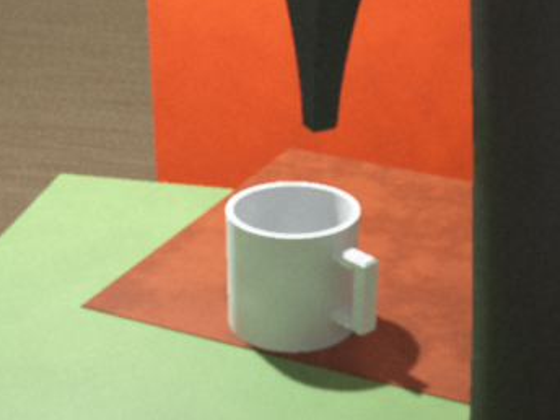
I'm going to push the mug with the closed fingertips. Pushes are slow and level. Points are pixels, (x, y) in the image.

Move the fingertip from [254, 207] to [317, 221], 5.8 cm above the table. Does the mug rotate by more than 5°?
Yes

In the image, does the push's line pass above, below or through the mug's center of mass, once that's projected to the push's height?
Above it

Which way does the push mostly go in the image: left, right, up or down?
right
